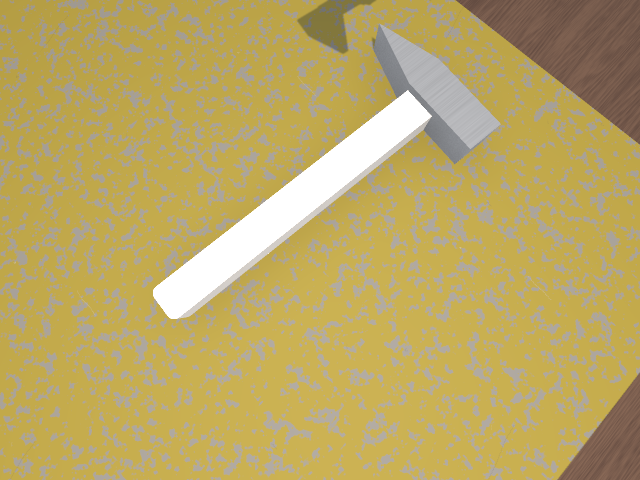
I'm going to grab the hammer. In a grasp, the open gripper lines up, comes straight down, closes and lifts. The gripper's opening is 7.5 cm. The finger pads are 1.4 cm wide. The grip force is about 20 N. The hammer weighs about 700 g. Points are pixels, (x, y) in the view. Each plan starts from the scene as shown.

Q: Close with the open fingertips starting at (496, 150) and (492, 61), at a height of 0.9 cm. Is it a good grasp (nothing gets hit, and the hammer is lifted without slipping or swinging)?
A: No

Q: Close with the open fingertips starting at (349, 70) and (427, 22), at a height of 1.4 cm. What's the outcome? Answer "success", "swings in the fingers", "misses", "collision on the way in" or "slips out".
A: swings in the fingers
